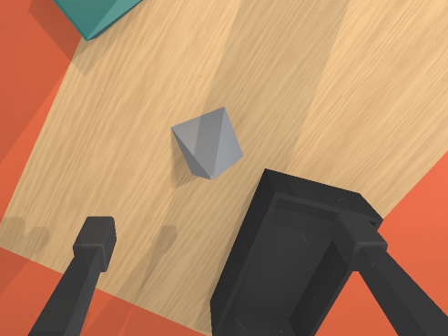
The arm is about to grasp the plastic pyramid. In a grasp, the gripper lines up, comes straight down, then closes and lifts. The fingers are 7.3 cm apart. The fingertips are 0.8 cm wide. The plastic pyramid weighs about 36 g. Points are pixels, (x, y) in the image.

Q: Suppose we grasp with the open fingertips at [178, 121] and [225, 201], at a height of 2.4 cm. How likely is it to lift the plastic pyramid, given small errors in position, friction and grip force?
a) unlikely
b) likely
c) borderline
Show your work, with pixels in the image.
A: Way in: clear.
The fingers overlap it by 2.9 cm from their tips.
Width at the pads: 2.7 cm
Once gripped, the pads press on it about 20° from head-on.
Weight: about 36 g
Center of mass: [208, 149], 0.7 cm horizontally from the middle of where it's gripped
The pads can hold that.
Answer: b
